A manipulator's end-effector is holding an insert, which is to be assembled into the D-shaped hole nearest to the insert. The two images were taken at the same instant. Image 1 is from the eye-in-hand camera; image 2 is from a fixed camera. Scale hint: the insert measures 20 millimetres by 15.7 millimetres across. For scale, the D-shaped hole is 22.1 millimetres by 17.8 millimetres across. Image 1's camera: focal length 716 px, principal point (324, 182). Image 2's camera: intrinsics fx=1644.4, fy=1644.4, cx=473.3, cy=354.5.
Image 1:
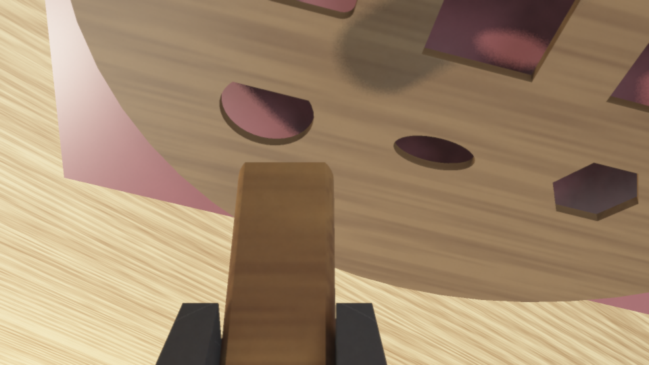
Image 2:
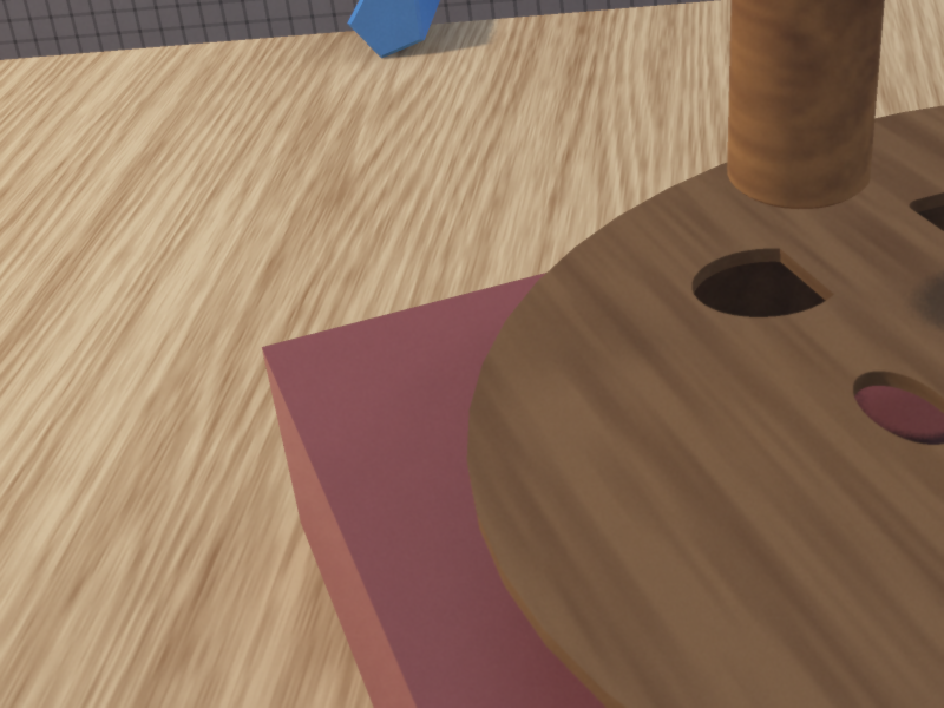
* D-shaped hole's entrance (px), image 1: (266, 112)
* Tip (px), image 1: (286, 177)
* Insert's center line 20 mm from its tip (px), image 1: (282, 256)
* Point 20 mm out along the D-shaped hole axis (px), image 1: (249, 176)
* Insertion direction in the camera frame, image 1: [0.13, -0.75, 0.65]
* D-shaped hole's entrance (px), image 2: (765, 281)
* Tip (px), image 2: (798, 174)
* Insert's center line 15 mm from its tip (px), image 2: (804, 78)
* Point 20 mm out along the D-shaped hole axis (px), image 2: (759, 159)
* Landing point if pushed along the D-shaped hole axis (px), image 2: (803, 298)
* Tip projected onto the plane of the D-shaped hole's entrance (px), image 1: (300, 113)
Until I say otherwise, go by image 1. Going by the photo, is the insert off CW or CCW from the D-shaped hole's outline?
It's off 12° CCW.
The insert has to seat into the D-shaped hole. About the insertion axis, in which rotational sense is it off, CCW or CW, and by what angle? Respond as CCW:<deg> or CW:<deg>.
CCW:12
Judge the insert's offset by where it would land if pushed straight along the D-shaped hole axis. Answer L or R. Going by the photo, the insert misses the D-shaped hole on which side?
R
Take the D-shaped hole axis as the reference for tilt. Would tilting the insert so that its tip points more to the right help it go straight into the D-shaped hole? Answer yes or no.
yes
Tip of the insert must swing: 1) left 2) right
2
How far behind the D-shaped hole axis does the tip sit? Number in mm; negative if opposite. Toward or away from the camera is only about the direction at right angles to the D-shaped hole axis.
-2.3
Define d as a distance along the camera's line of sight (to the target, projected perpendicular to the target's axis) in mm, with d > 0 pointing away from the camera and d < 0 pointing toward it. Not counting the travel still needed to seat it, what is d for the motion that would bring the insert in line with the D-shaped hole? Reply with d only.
2.3
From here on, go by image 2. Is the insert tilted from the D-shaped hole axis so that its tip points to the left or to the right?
Left
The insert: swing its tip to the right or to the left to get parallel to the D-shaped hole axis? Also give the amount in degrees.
4° right
